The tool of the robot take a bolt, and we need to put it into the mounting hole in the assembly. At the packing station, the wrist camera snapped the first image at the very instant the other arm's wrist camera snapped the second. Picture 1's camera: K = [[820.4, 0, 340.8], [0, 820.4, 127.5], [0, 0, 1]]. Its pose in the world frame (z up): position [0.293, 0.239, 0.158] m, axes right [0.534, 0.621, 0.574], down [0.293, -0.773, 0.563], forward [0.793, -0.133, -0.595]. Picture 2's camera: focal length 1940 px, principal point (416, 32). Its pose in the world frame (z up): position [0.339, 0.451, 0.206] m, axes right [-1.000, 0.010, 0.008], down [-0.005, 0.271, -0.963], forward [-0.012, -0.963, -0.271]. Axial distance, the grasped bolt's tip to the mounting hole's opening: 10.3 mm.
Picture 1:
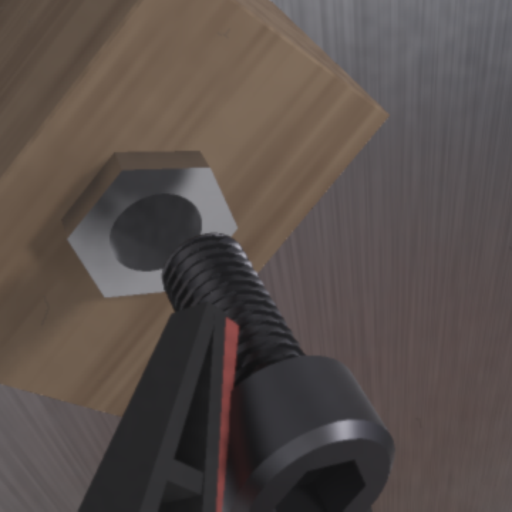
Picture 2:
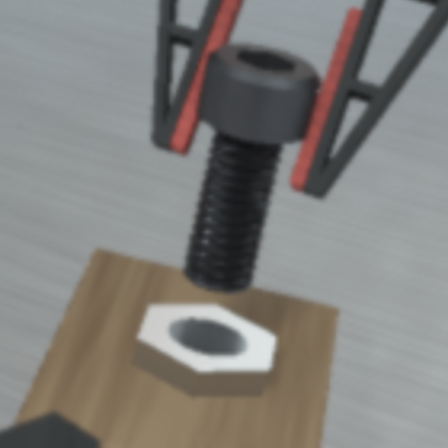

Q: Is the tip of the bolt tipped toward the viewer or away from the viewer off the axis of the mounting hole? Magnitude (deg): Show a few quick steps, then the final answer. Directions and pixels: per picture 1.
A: If it were straight, the bolt would be seen about 42° from end-on
It's seen about 43° from end-on
Its tail end leans 43 - 42 = 1° away from the viewer, so its tip points toward the viewer
Answer: 1° toward

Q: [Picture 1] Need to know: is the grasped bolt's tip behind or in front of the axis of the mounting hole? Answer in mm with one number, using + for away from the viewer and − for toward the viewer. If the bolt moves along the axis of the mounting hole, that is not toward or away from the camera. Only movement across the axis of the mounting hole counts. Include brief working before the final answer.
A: Picture 1: tip at (202, 266), mounting hole at (156, 233)
Picture 2: tip at (216, 278), mounting hole at (208, 337)
Let g be the gap along the axis, d the offset away from picture 1's camera, and s the offset to the right in picture 1
s ≈ 3.1 mm
In picture 1 it looks 5.5 mm out along the axis: 0.62 g + 0.78 d - 0.02 s = 5.5
In picture 2 it looks 7.9 mm out along the axis: 0.9 g + 0.23 d - 0.36 s = 7.9
Solving: g = 10.3 mm, d = -1.0 mm
Answer: -1.0

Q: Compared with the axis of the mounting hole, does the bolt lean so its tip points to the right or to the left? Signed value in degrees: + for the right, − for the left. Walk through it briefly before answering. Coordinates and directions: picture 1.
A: Tip at (202, 266)
30 mm back along its center line: (311, 479)
If it were straight, that would be at (307, 476)
The difference has a component of 2.6 px to the right
At about 11.98 px/mm, that's 2.6 / 11.98 = 0.2 mm
Its tail end leans asin(0.2 / 30) = 0° that way
Answer: 0

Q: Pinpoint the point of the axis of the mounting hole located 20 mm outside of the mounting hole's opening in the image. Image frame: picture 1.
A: (205, 342)

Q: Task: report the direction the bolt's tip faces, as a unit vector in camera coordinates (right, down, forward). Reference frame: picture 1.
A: [-0.44, -0.48, 0.76]

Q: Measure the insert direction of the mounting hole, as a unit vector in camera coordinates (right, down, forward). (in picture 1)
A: [-0.43, -0.47, 0.77]

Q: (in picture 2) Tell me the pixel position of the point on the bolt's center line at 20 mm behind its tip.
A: (247, 144)

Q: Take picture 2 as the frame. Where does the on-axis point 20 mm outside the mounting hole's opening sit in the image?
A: (241, 207)

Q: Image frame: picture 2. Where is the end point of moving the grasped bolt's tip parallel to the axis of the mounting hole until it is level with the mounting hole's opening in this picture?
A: (200, 345)

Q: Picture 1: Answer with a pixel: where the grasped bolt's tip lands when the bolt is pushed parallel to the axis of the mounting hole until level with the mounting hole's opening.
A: (177, 216)

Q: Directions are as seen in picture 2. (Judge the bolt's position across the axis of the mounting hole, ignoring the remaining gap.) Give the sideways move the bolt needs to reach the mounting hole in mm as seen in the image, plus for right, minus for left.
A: +0.8 mm

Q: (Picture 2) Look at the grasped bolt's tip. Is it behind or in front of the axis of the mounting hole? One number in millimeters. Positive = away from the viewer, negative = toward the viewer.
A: -3.2

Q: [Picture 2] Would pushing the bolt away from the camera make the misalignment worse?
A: No
